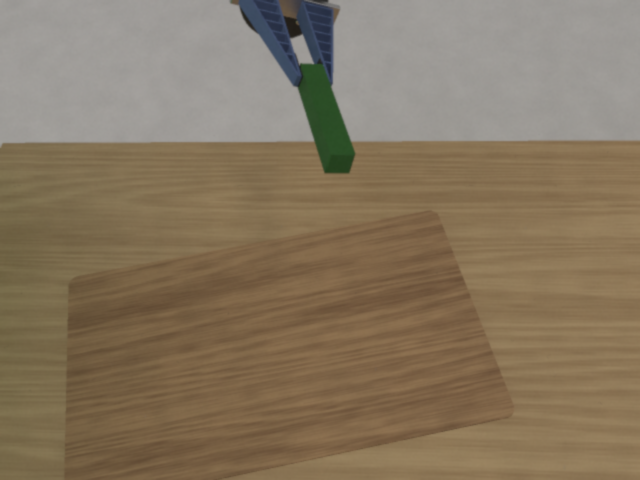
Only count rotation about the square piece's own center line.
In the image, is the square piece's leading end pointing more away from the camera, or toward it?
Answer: toward
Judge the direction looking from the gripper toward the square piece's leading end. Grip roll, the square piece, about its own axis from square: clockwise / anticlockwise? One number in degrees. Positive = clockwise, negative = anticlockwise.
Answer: +10
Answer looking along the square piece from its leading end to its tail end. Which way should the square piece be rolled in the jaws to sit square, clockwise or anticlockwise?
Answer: clockwise
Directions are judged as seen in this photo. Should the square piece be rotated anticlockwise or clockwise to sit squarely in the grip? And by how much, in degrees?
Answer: 10° clockwise
